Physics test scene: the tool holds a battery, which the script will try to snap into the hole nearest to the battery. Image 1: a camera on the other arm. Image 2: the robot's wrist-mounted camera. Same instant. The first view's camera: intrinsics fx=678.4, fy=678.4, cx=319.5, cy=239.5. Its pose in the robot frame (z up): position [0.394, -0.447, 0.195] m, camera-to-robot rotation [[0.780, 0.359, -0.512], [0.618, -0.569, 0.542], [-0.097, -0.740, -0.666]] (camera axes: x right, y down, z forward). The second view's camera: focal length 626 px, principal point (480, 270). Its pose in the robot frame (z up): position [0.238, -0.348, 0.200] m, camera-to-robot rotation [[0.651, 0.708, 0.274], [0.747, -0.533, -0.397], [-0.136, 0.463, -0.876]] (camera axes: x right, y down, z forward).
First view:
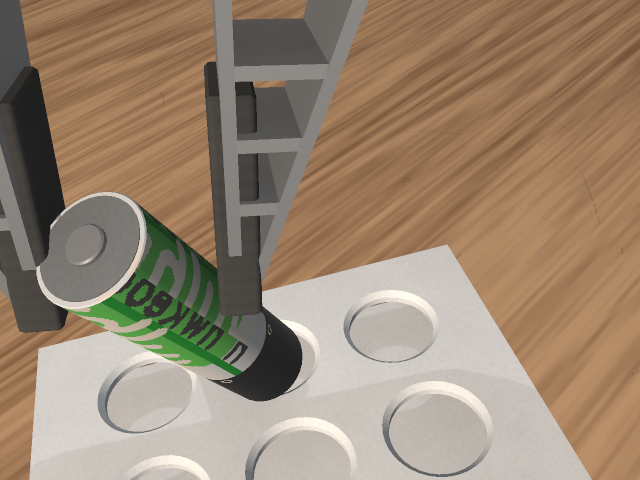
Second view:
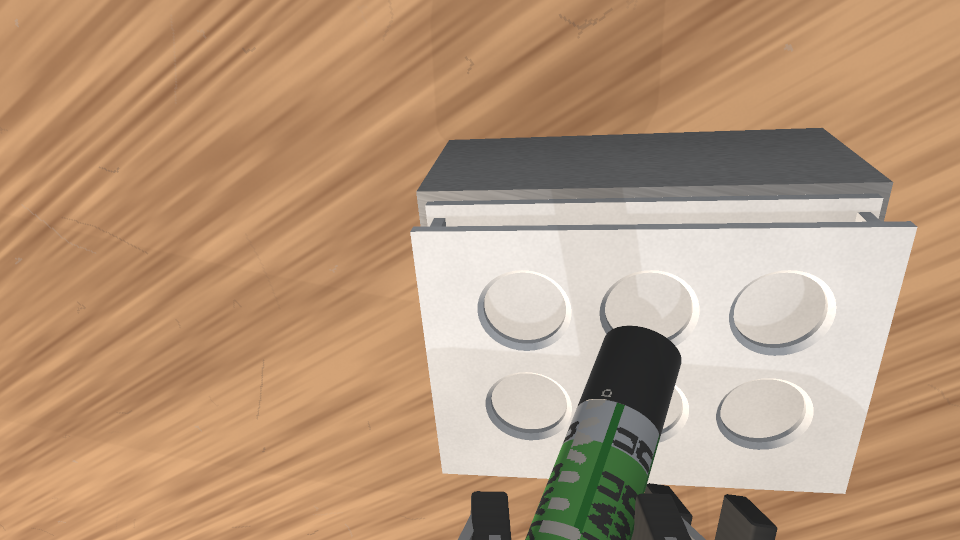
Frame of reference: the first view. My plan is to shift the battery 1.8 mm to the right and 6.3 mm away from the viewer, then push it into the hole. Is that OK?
No. Swing the battery's tail end 18° to the right and 19° away from the viewer, pivoting on its tip. Then make that move, and slide it straight in.

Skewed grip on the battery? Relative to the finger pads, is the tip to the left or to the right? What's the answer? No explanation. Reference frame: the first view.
Right
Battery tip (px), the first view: (264, 360)
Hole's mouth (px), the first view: (271, 356)
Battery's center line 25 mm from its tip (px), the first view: (214, 328)
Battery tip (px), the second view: (642, 351)
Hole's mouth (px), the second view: (648, 313)
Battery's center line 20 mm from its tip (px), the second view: (618, 421)
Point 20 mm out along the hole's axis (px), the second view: (658, 362)
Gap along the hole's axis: 6.7 mm
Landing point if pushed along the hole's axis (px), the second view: (639, 335)
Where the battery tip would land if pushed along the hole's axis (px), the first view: (269, 378)
